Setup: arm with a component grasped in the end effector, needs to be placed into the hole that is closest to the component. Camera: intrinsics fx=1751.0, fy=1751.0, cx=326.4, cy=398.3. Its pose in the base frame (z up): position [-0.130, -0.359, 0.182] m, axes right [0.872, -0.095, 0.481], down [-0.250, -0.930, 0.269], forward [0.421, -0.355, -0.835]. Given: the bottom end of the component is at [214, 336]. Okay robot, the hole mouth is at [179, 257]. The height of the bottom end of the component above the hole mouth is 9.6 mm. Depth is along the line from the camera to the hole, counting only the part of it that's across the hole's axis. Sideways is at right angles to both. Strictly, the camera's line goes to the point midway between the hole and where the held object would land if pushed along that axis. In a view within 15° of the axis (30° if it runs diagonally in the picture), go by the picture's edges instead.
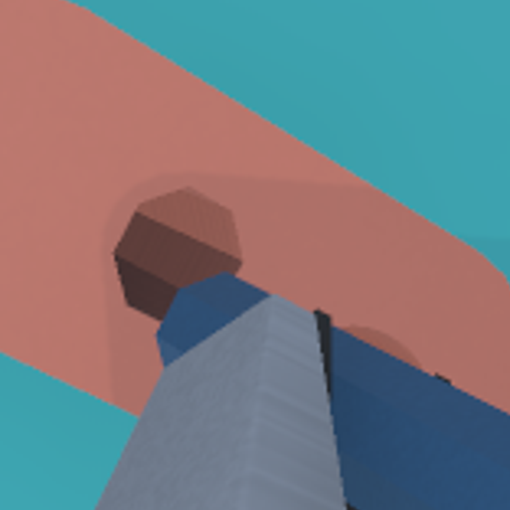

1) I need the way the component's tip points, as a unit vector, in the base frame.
[0.01, 0.00, -1.00]
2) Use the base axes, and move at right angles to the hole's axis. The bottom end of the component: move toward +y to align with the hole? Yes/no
yes
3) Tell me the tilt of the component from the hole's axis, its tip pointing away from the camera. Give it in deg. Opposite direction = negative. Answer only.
0
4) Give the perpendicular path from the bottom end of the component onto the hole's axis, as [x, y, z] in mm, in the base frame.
[2.2, 2.8, 0.0]
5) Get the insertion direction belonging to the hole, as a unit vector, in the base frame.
[0.00, 0.00, -1.00]
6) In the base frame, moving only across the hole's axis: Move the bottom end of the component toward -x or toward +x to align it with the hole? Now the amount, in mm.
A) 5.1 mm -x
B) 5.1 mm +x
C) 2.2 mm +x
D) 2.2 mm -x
C
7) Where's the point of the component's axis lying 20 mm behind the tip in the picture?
[368, 425]
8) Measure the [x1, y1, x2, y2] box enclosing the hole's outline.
[115, 188, 241, 324]
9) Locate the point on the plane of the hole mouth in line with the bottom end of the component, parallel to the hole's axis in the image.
[155, 302]
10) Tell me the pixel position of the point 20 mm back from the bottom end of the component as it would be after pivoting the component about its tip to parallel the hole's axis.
[370, 423]
